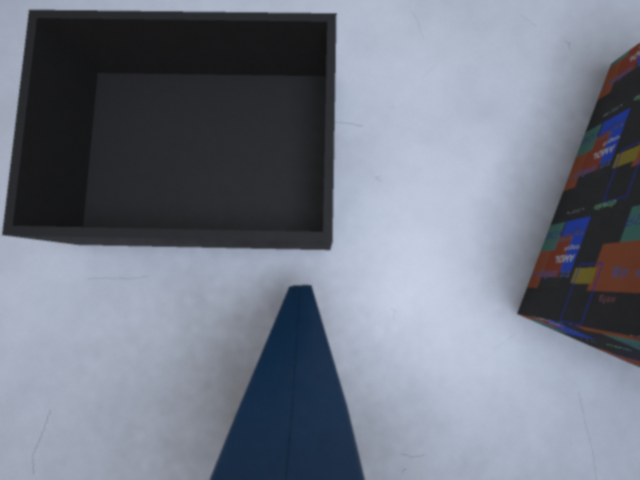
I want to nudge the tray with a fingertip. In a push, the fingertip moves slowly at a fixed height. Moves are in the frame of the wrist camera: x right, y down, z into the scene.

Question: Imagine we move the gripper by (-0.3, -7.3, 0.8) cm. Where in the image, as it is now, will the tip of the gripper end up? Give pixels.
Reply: (295, 128)

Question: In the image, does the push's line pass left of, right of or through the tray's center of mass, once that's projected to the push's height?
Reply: Right of it

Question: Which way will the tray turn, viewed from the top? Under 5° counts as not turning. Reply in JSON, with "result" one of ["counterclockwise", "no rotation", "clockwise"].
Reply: {"result": "counterclockwise"}
